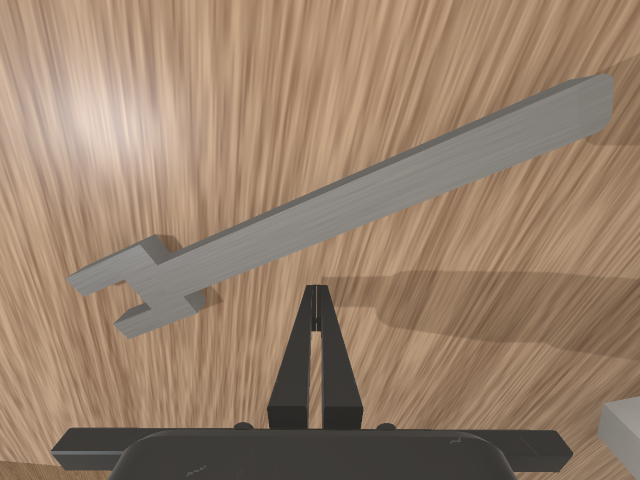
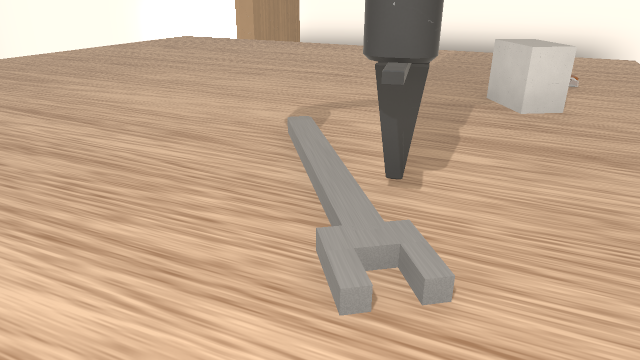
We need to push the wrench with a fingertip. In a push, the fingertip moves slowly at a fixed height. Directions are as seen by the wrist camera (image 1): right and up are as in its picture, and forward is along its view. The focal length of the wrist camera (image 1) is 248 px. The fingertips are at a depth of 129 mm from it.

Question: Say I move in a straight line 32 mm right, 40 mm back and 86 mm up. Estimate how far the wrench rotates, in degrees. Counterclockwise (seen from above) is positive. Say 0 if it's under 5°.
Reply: 21

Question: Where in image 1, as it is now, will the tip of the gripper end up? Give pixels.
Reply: (405, 74)

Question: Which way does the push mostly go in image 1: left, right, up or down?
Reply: up

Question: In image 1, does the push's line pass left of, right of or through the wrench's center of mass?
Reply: Right of it

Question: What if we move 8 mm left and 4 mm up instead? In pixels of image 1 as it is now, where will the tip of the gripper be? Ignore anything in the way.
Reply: (301, 284)

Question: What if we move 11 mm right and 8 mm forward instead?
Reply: (336, 288)

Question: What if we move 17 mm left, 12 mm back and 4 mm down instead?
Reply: (279, 305)

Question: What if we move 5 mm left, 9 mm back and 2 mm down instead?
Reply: (305, 299)
